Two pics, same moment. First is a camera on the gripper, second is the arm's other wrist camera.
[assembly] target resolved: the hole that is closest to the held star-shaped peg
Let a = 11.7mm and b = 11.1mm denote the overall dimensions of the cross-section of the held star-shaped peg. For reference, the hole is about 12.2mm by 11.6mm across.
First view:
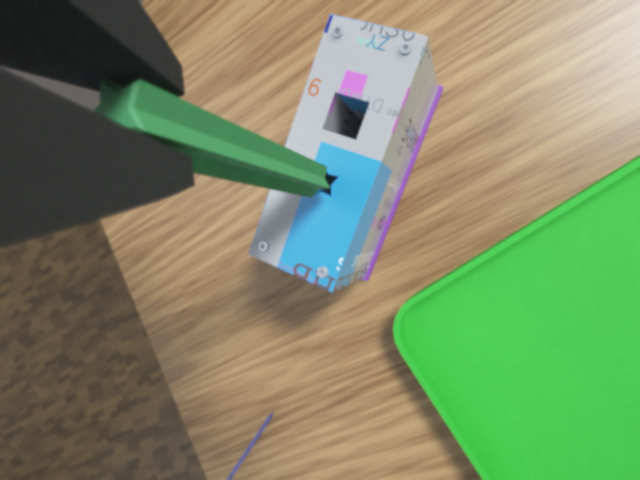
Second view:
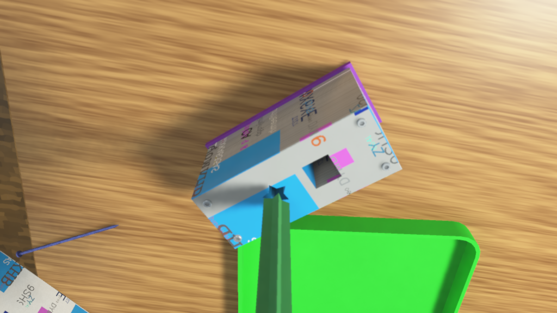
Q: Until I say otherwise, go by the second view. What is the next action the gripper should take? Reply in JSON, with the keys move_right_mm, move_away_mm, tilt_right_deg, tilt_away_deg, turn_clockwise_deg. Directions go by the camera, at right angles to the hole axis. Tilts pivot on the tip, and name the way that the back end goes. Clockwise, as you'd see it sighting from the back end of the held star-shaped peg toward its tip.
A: {"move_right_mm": 0.0, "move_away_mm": 0.0, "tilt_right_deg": 0, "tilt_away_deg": 0, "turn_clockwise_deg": 28}
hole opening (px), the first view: (321, 182)
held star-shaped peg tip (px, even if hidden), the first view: (315, 180)
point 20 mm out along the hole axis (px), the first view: (300, 174)
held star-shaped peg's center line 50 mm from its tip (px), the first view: (238, 154)
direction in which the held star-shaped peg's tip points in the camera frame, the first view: [0.33, -0.02, 0.94]
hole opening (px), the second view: (276, 195)
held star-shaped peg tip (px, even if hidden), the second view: (275, 203)
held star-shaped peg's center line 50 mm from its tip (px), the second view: (273, 291)
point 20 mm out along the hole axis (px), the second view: (275, 222)
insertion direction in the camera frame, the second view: [0.00, -0.49, 0.87]
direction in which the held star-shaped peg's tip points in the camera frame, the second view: [0.00, -0.49, 0.87]
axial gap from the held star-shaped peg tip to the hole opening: 6.4 mm
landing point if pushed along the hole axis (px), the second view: (276, 195)
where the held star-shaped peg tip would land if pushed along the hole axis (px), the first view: (321, 182)
